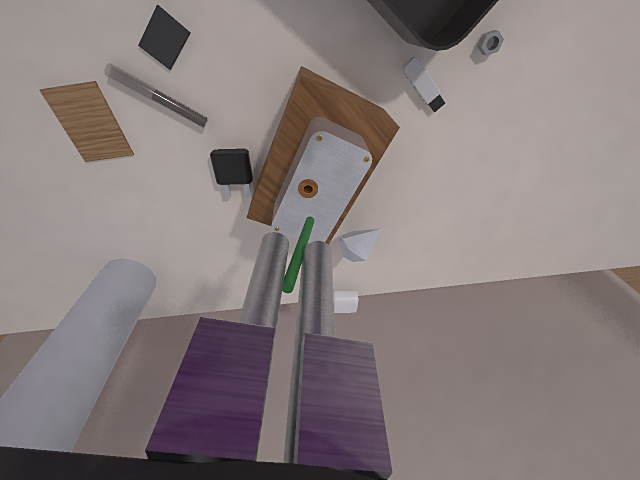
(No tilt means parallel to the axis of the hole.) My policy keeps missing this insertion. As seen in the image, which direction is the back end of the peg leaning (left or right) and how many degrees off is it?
Left, 9 degrees

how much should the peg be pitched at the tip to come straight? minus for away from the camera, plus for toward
+9°

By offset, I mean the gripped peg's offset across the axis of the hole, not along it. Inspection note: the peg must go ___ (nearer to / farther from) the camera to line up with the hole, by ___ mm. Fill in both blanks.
Farther from, 2.4 mm
